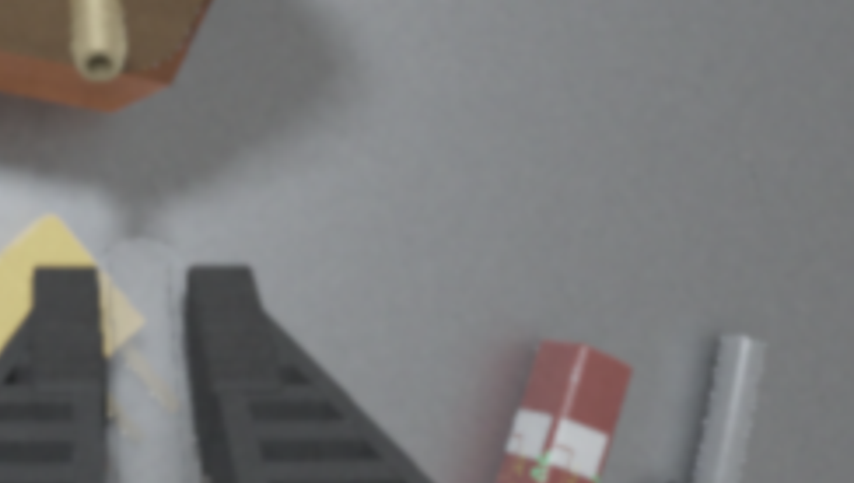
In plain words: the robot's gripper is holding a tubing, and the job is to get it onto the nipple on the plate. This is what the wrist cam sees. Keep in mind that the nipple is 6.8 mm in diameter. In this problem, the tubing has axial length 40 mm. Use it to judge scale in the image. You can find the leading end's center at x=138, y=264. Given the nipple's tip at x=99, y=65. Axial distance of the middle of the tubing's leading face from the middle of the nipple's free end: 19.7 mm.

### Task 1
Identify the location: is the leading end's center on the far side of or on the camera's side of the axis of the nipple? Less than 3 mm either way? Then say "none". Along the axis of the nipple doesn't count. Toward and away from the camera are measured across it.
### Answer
far side
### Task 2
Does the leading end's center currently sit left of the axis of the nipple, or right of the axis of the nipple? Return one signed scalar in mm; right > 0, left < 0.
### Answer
3.3
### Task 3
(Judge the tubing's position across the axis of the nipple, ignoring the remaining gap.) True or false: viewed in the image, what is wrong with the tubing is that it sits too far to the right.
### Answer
True
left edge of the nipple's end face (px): x=78, y=66
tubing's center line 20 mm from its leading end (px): x=146, y=401
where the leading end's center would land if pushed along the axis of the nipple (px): x=130, y=146
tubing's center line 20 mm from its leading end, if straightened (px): x=147, y=407
